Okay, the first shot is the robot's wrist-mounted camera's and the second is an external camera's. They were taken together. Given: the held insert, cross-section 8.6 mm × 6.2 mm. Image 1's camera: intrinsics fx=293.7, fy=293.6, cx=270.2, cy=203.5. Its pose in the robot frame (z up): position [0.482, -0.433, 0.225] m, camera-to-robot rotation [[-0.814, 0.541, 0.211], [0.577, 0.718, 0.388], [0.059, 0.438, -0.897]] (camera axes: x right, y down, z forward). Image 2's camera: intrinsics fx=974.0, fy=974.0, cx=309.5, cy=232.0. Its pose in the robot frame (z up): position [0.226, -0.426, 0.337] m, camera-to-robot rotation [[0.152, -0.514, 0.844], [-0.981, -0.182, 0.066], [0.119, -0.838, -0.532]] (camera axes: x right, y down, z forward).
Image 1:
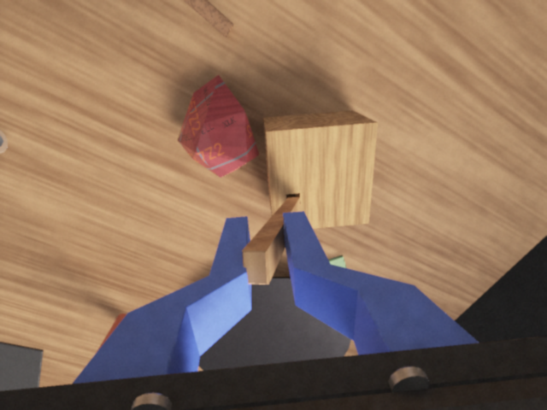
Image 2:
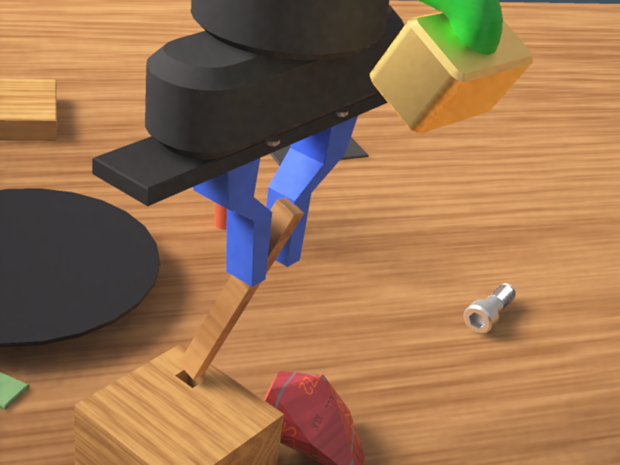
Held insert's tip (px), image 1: (294, 205)
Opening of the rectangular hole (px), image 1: (293, 202)
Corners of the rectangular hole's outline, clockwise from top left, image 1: (286, 194), (299, 193), (300, 209), (286, 210)
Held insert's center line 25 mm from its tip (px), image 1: (287, 216)
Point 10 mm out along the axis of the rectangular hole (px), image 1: (295, 210)
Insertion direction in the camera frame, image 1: [-0.06, -0.44, 0.90]
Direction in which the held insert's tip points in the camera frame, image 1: [0.19, -0.18, 0.96]
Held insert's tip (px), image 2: (190, 369)
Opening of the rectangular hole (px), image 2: (190, 377)
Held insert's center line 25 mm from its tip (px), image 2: (218, 323)
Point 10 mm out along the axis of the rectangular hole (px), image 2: (191, 357)
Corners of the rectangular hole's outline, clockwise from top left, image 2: (174, 375), (188, 367), (206, 379), (192, 388)
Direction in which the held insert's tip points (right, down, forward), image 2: [-0.47, 0.74, 0.48]
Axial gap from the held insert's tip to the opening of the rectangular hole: 3.9 mm
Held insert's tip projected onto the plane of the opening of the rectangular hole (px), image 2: (190, 377)
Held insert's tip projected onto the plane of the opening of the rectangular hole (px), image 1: (293, 202)

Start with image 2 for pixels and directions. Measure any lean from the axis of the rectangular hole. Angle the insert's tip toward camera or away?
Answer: toward

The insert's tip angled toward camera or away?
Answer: away

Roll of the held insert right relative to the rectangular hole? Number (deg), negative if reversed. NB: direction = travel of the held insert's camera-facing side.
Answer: 0

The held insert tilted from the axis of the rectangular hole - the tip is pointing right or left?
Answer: Left

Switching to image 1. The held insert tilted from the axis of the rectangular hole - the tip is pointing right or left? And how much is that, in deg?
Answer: 9° right

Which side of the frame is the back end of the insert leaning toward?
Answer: Left
